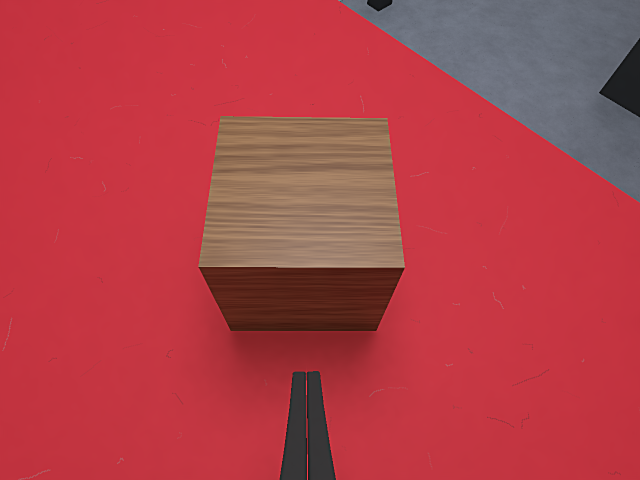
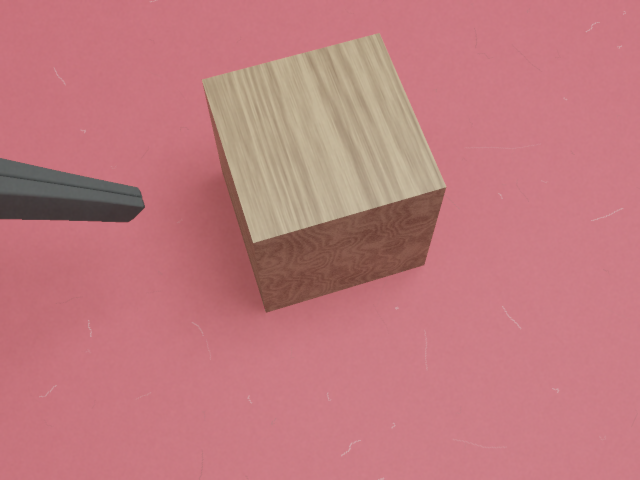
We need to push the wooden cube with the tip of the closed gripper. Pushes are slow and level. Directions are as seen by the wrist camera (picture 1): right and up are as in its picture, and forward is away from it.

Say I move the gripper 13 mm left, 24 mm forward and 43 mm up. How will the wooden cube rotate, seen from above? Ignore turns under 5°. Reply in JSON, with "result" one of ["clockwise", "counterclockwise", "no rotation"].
{"result": "clockwise"}

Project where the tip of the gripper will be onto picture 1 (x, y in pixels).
(270, 235)

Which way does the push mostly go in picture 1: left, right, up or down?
up

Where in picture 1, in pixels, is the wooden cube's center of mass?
(304, 231)

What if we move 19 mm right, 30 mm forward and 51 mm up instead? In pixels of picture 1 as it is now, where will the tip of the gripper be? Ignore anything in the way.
(362, 215)

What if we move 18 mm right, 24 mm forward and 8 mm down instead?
(360, 381)

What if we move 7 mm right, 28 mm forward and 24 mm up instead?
(328, 288)

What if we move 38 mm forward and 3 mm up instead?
(309, 342)

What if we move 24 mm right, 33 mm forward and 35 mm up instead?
(373, 258)

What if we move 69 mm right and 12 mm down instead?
(541, 424)

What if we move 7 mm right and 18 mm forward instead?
(328, 365)
